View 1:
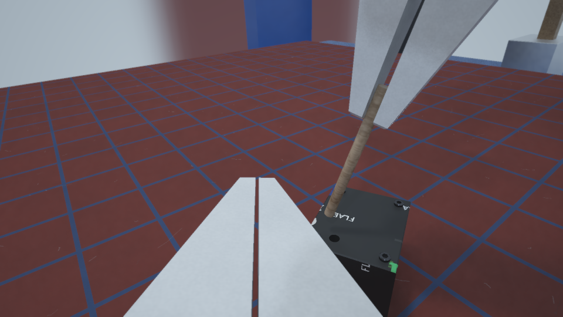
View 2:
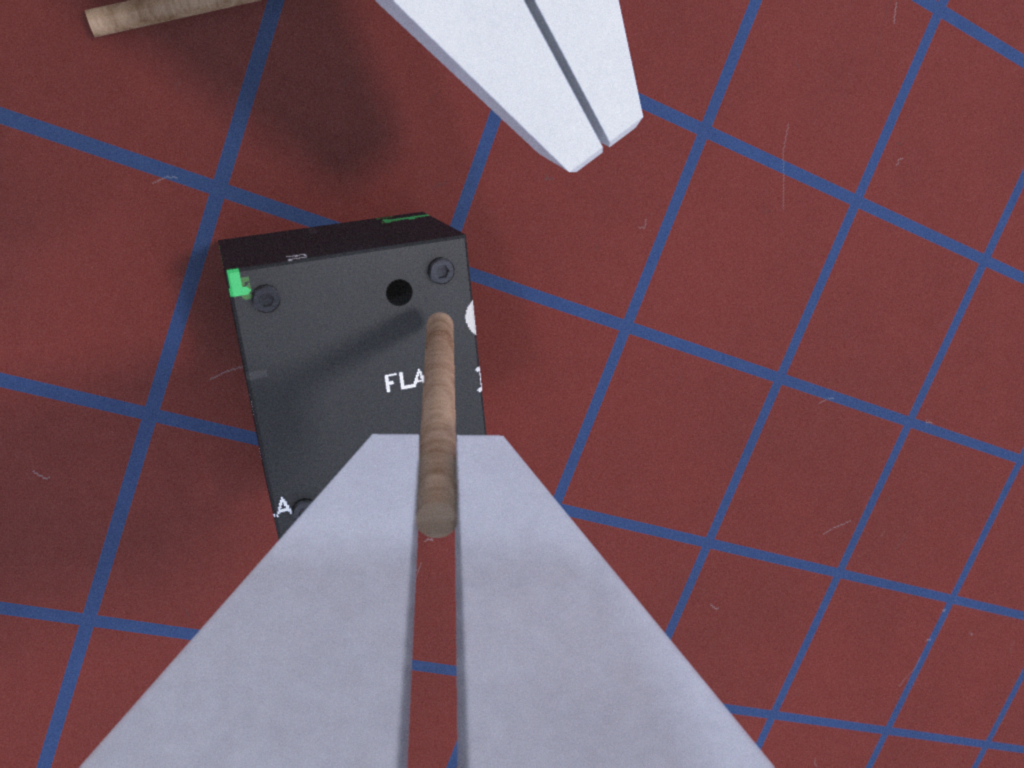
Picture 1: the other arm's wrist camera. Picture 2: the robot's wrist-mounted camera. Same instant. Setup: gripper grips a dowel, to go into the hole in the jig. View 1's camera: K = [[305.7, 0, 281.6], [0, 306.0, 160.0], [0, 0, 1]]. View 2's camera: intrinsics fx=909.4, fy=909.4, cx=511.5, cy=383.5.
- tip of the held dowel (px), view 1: (328, 213)
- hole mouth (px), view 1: (334, 238)
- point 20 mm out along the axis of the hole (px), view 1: (336, 202)
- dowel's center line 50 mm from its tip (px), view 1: (371, 115)
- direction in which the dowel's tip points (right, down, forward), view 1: [-0.24, 0.82, 0.52]
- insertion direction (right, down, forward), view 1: [0.04, 0.87, 0.48]
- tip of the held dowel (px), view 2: (440, 325)
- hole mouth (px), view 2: (399, 292)
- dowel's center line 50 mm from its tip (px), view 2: (437, 469)
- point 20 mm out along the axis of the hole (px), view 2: (427, 319)
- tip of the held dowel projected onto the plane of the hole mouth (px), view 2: (426, 312)
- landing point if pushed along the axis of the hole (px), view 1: (328, 229)
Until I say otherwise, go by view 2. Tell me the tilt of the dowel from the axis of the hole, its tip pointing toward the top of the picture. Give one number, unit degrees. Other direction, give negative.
5
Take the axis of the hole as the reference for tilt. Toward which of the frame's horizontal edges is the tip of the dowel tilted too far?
Toward the top edge
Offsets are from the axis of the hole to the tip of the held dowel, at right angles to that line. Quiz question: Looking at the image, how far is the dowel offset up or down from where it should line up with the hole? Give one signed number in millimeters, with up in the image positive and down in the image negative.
-4.0 mm
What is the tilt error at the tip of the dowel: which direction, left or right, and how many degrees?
Right, 15°
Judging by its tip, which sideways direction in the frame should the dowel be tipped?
Left
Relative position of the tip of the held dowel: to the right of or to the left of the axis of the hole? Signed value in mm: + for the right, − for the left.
4.8
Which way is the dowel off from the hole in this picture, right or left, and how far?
Right, 4.8 mm
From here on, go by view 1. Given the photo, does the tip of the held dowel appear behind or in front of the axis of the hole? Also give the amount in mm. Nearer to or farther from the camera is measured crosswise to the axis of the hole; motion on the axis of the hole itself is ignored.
behind, 5.4 mm
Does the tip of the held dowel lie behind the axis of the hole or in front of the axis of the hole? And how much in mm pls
behind, 5.4 mm
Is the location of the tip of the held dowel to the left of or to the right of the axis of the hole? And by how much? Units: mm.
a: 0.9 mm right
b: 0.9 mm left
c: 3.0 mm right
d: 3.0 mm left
d
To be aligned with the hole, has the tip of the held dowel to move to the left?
no
